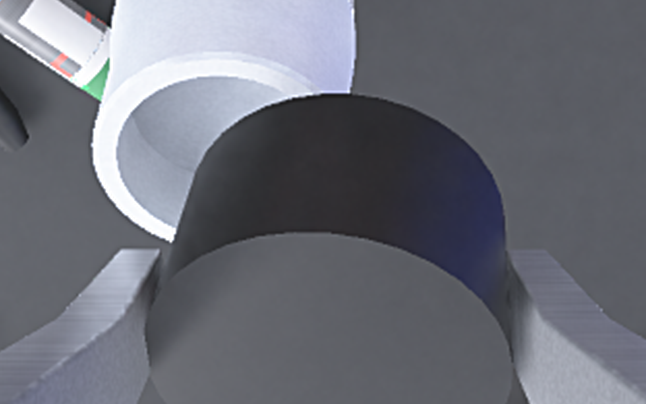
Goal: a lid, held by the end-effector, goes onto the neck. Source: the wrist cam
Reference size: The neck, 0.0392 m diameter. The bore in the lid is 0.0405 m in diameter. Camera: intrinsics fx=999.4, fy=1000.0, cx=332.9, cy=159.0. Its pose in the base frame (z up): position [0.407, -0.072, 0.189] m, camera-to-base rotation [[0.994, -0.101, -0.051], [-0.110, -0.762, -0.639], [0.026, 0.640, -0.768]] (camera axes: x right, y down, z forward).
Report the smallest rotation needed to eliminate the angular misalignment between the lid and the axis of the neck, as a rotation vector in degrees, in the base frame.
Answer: [3, 7, 0]
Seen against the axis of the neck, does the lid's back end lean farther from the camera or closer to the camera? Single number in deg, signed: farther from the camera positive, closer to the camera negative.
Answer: -2
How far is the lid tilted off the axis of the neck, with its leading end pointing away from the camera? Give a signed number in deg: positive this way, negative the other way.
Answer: 2
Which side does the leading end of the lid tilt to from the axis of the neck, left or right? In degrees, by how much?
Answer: right, 7°
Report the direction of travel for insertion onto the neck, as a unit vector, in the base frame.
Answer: [0.00, 0.00, -1.00]
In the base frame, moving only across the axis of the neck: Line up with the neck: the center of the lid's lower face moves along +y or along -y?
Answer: +y
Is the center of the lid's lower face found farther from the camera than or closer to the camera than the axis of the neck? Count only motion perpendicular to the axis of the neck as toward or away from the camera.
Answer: closer
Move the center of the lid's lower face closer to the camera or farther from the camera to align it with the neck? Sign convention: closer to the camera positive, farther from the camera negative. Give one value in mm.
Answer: -1
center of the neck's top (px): [223, 163]
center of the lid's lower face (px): [345, 222]
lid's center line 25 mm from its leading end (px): [326, 359]
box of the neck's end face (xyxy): [98, 59, 347, 251]
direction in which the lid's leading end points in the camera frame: [0.10, -0.61, 0.79]
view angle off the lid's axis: 42°
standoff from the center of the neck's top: 14 mm
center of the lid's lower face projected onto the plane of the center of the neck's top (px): [342, 158]
